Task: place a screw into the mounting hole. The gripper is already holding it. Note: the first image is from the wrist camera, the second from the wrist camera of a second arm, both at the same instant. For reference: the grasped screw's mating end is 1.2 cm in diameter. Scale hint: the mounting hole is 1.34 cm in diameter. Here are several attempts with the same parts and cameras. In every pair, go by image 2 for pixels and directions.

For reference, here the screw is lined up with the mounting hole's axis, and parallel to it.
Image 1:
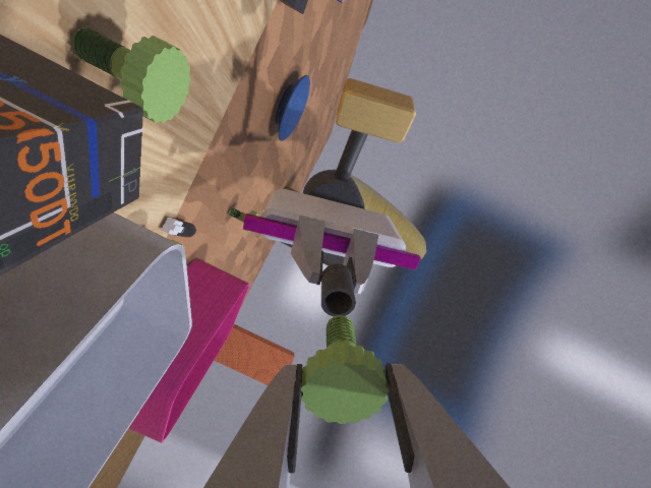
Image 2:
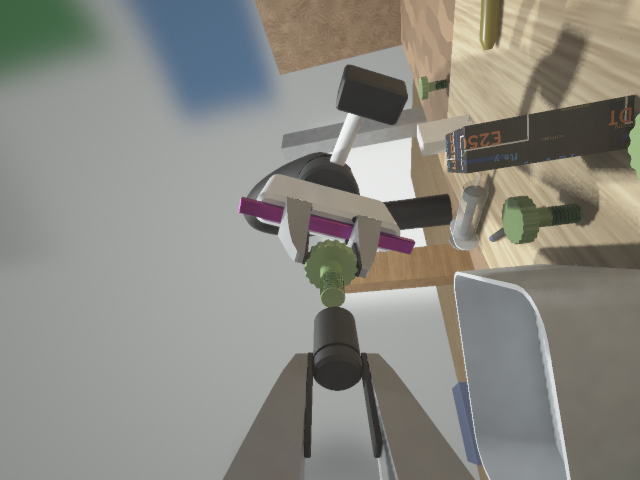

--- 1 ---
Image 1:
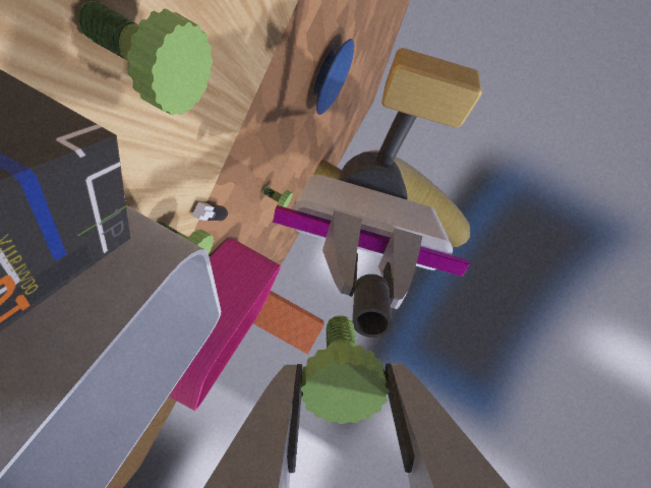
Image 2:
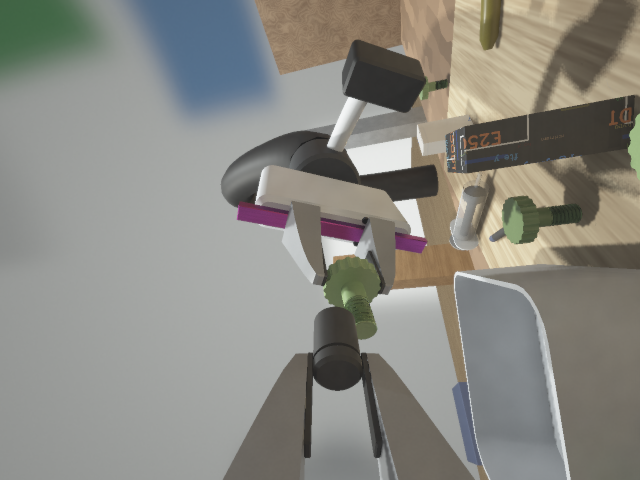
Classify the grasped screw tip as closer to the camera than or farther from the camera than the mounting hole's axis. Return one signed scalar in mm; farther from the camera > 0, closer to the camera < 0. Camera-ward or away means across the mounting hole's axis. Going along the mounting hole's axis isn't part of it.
7.0

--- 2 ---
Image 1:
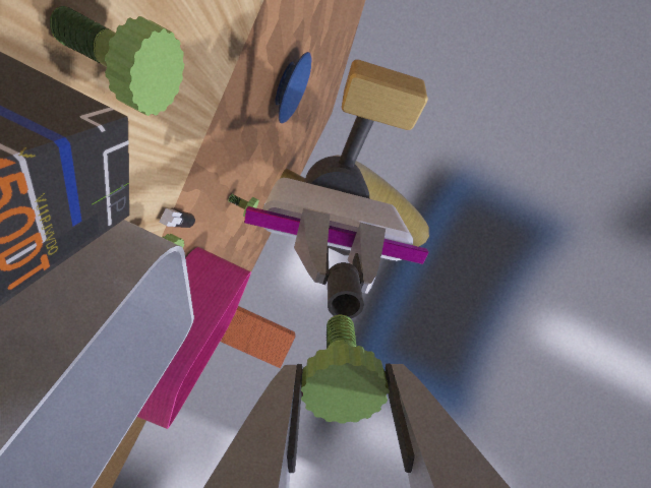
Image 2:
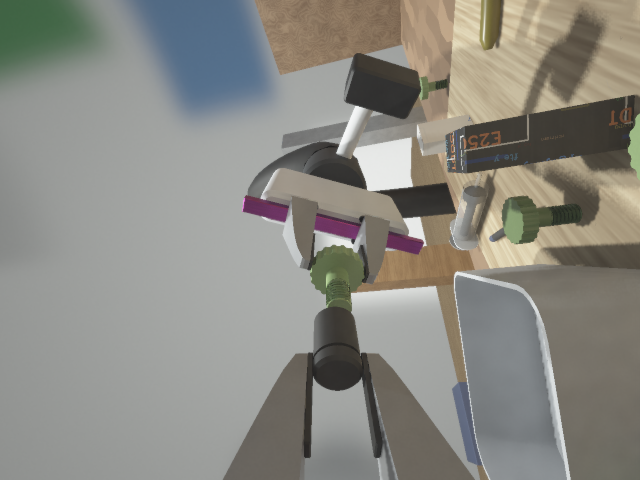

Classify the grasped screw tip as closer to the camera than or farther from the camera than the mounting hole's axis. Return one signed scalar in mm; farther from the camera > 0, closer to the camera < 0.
2.1

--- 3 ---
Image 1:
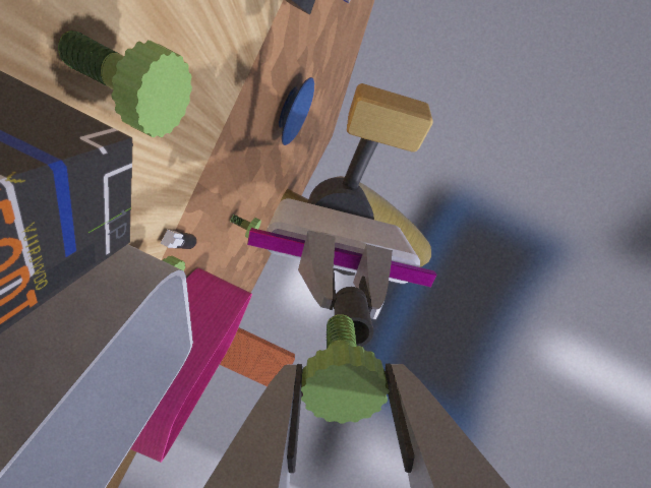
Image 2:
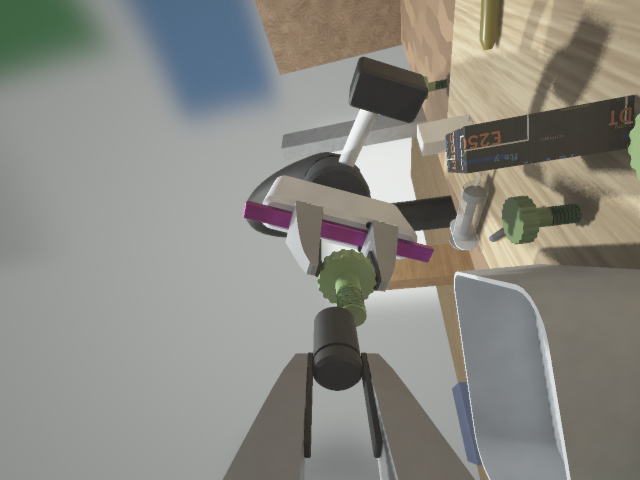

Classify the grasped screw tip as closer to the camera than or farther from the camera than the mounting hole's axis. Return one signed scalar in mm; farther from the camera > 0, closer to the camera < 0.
-2.1

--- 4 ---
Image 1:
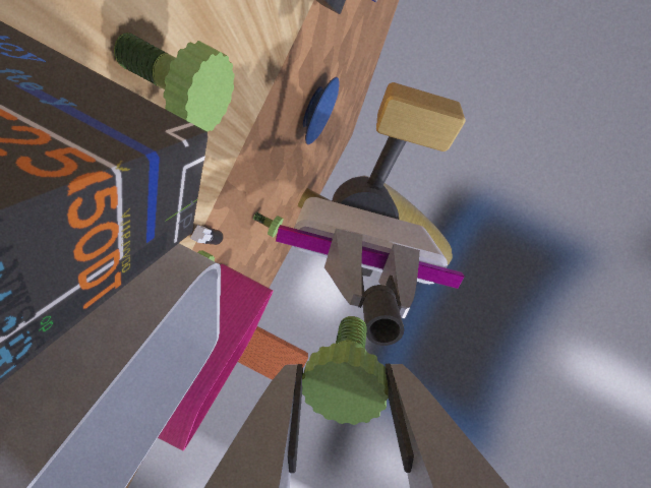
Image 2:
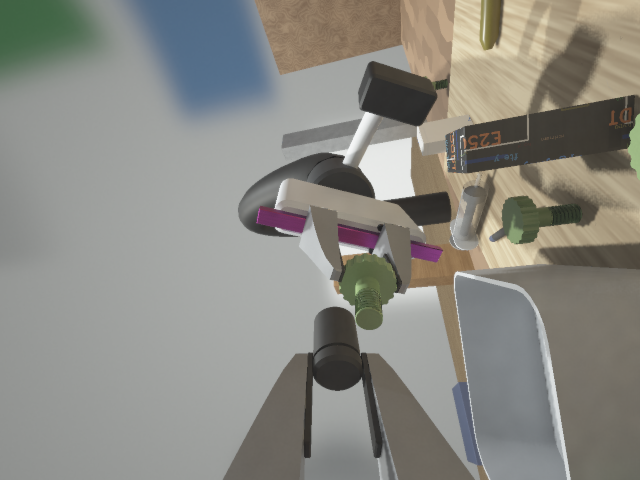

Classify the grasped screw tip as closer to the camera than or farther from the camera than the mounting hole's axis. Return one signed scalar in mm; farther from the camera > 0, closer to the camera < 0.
2.4
